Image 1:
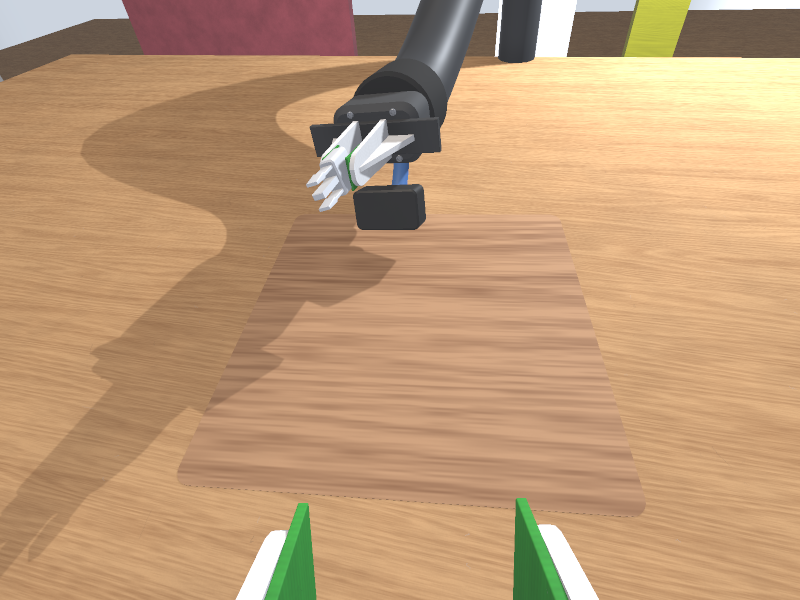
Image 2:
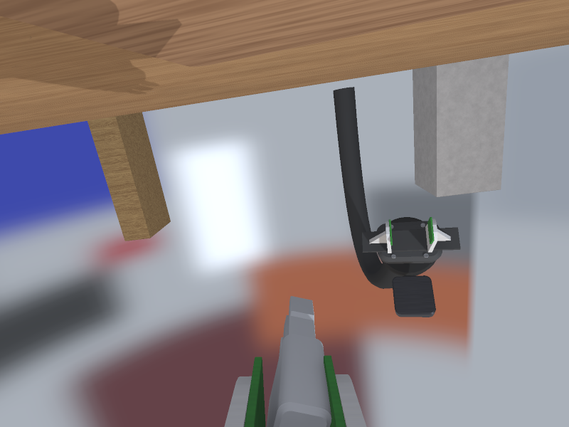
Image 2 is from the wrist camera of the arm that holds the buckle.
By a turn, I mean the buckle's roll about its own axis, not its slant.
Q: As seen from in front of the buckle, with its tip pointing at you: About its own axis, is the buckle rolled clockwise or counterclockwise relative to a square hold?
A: Counterclockwise
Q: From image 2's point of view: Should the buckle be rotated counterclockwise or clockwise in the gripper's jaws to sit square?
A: Counterclockwise
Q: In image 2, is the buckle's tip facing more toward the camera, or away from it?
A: Away
